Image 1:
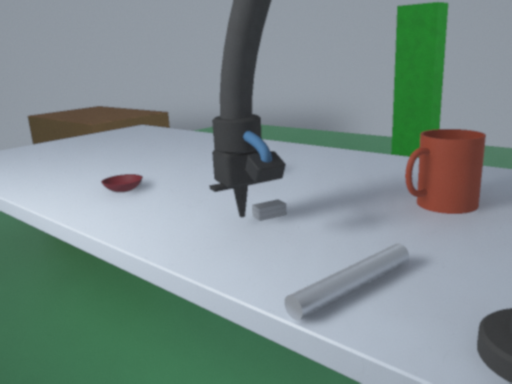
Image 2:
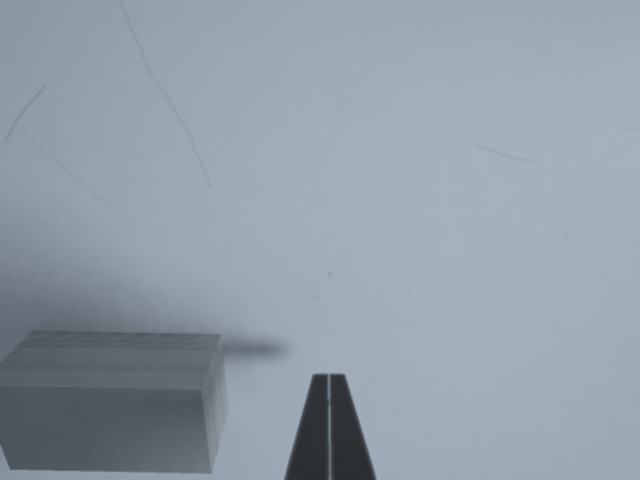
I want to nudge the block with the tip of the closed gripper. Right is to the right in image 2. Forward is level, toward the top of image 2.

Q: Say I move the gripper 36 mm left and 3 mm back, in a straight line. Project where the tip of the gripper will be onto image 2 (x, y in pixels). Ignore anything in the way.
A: [169, 388]

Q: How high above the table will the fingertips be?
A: 11 mm

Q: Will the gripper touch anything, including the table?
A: Yes

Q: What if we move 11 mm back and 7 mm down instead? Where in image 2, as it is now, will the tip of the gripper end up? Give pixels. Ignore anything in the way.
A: [328, 393]
